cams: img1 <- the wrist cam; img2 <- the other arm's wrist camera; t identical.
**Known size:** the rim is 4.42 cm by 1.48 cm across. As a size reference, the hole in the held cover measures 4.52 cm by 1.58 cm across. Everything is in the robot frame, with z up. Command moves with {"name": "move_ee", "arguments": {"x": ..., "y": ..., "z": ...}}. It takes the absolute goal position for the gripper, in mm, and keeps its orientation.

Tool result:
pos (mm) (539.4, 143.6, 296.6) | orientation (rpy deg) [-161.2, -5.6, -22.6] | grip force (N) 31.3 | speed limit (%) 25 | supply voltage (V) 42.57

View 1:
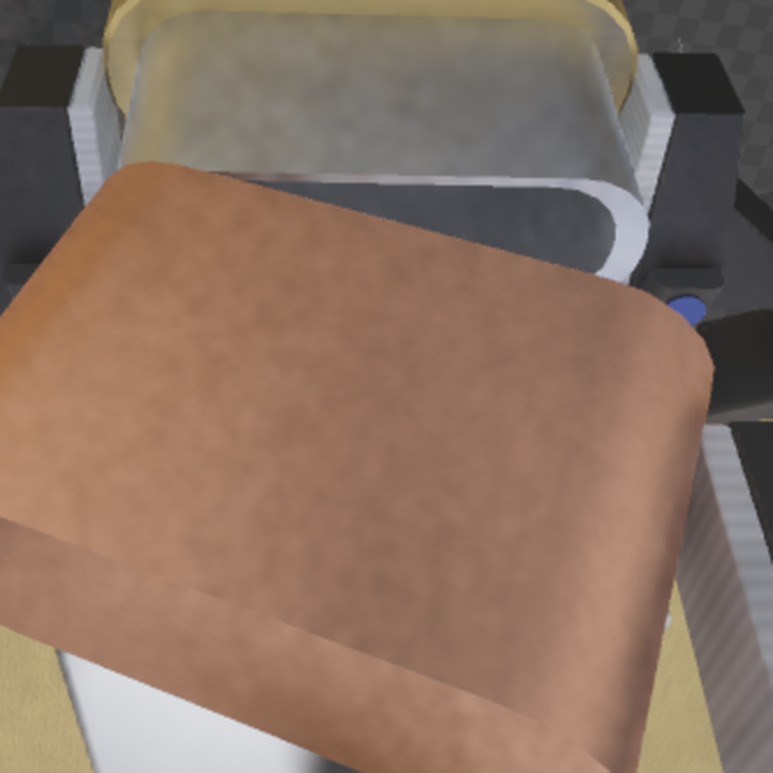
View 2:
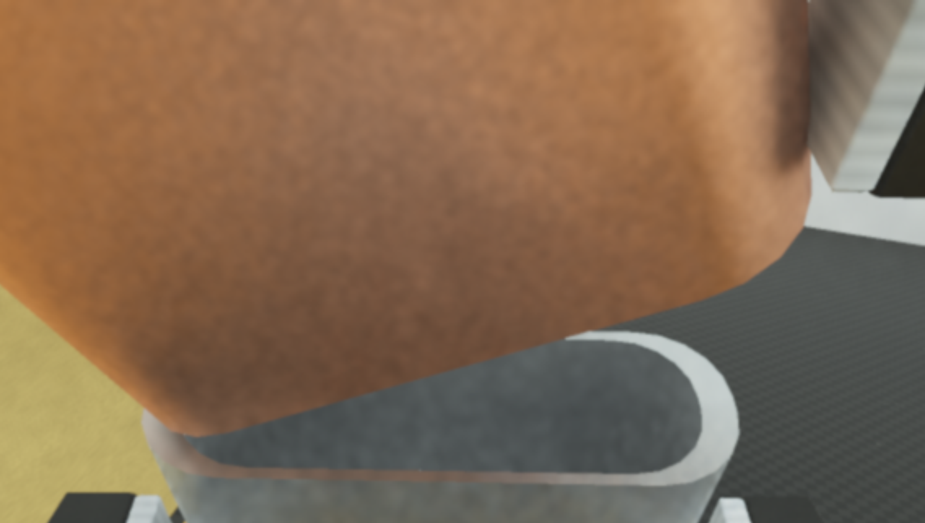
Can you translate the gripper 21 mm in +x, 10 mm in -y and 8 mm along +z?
{"name": "move_ee", "arguments": {"x": 560.4, "y": 133.6, "z": 304.6}}
